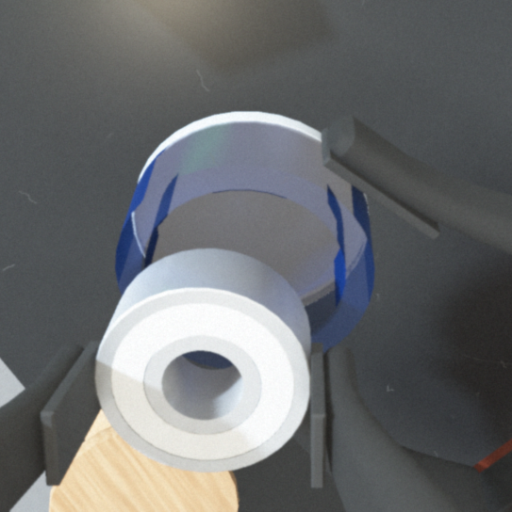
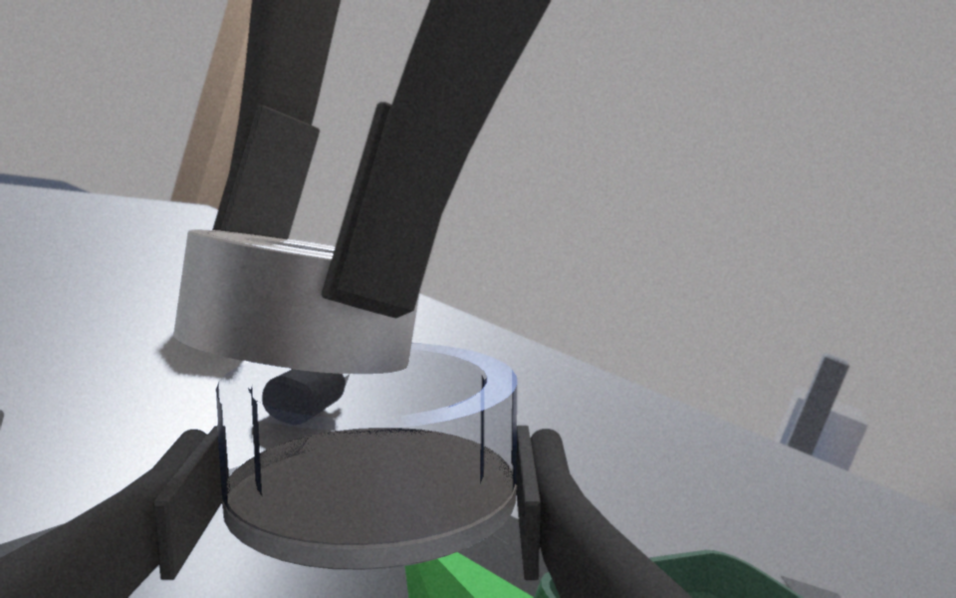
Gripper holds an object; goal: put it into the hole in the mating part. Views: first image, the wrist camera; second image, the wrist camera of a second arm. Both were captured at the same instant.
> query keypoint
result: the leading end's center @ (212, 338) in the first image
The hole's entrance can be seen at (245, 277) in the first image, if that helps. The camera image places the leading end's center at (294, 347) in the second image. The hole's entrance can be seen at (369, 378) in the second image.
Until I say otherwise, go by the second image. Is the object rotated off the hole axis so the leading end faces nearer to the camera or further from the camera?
nearer
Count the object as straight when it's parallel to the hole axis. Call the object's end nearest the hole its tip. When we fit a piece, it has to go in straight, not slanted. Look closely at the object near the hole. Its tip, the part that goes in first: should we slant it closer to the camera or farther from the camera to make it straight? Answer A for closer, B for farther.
B
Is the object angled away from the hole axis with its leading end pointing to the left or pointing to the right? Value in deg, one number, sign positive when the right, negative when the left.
-10
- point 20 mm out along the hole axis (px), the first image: (238, 340)
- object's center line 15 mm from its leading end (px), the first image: (204, 376)
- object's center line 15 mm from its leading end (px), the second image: (306, 266)
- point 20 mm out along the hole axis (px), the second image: (367, 272)
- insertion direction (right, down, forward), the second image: [0.00, 0.98, 0.20]
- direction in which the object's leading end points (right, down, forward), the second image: [-0.17, 0.98, 0.08]
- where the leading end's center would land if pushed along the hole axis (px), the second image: (295, 380)
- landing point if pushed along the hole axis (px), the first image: (215, 318)
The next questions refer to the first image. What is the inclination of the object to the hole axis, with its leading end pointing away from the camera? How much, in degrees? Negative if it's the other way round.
12
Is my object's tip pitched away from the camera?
Yes.
